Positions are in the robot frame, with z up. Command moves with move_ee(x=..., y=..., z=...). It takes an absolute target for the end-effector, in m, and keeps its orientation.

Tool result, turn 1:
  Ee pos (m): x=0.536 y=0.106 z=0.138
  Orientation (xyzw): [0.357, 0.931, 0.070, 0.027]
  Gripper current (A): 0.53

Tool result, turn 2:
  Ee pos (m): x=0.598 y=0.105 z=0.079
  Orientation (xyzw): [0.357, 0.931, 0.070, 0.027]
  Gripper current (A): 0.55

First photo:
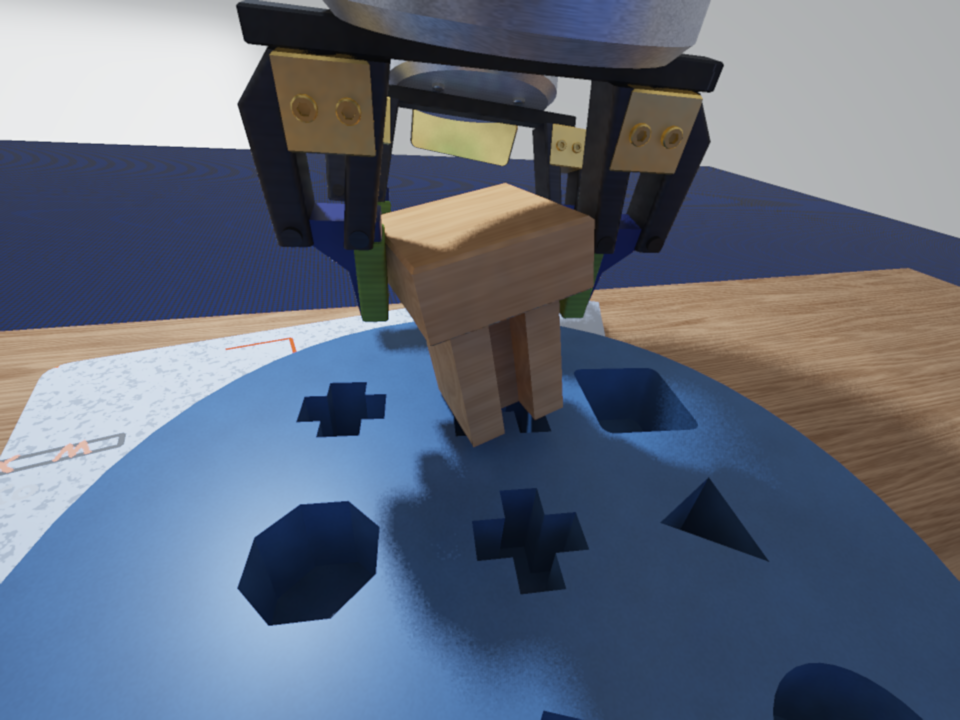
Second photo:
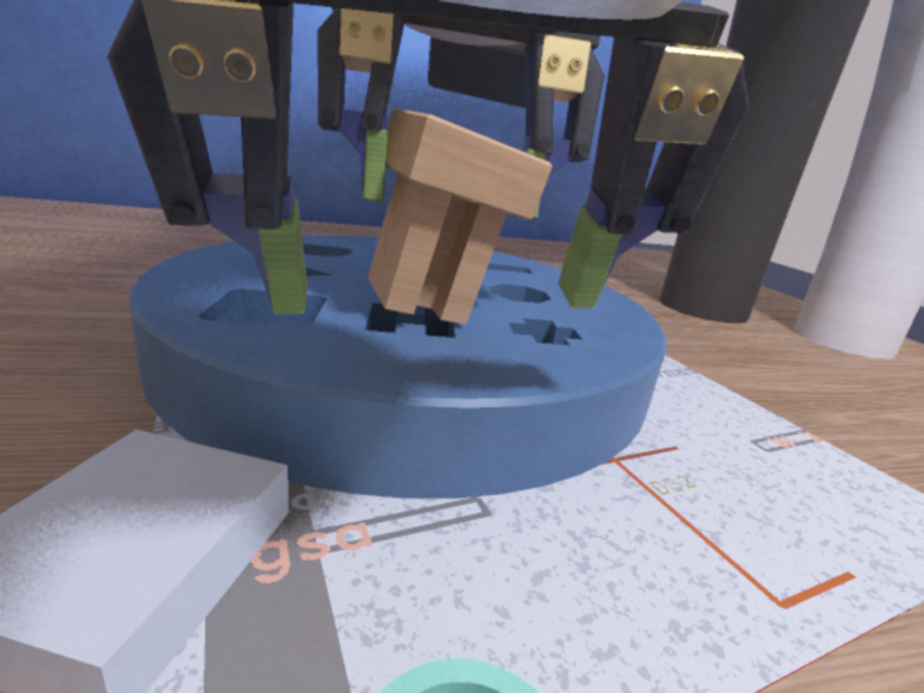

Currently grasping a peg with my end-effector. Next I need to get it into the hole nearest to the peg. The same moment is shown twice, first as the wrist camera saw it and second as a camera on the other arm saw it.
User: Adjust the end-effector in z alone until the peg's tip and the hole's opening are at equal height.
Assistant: move_ee(x=0.598, y=0.105, z=0.072)
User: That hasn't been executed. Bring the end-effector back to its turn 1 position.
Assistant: move_ee(x=0.536, y=0.106, z=0.138)
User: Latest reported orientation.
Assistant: [0.357, 0.931, 0.070, 0.027]
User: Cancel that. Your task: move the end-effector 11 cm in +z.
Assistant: move_ee(x=0.598, y=0.105, z=0.189)
